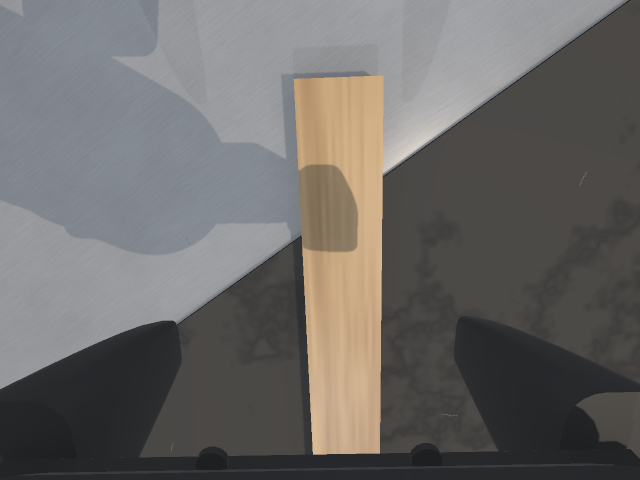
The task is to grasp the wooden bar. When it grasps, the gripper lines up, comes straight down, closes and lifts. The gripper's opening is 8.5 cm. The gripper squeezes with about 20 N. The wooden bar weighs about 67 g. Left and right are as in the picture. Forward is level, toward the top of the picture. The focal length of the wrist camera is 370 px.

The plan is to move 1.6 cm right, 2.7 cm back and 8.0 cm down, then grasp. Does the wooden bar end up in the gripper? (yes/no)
yes
